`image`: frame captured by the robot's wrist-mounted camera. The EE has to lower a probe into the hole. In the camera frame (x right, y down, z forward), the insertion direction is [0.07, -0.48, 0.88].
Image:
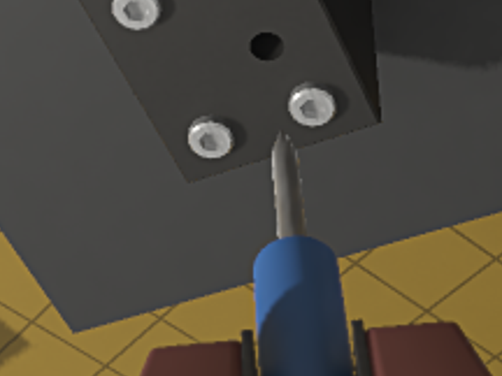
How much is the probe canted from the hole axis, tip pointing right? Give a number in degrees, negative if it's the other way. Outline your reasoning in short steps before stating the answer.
Tip at (282, 131)
20 mm back along its center line: (297, 281)
If it were straight, that would be at (276, 291)
The difference has a component of 20.1 px right
At about 12.83 px/mm, that's 20.1 / 12.83 = 1.6 mm
Its back end leans asin(1.6 / 20) = 5° that way, so its tip points left
Answer: -5

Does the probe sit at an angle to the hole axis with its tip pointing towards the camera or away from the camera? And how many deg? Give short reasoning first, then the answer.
If it were straight, the probe would be seen about 38° from end-on
It's seen about 35° from end-on
Its back end leans 38 - 35 = 3° towards the camera, so its tip points away from the camera
Answer: away, 3°

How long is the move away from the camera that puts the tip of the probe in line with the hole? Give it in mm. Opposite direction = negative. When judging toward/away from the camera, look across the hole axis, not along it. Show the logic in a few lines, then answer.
Tip at (282, 131), hole at (266, 46)
Gap along the axis ≈ 10.4 mm
Pushed straight in, it lands at (284, 67)
Its miss has a component of 19.4 px away from the camera
Scale that way ≈ 8.17 px/mm
Offset = 19.4 / 8.17 = 2.4 mm
Answer: -2.4

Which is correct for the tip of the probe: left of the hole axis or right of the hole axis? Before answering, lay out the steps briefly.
Tip at (282, 131), hole at (266, 46)
Gap along the axis ≈ 10.4 mm
Pushed straight in, it lands at (284, 67)
Its miss has a component of 18.4 px right
Scale that way ≈ 9.9 px/mm
Offset = 18.4 / 9.9 = 1.9 mm
Answer: right

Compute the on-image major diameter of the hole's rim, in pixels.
35 px

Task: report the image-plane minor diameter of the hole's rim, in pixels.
29 px

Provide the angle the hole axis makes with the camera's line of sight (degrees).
34°

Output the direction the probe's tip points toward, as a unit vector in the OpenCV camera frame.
[-0.01, -0.43, 0.90]

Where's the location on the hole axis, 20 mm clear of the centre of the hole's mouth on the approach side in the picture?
(259, 178)

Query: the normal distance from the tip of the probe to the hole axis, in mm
3.0 mm
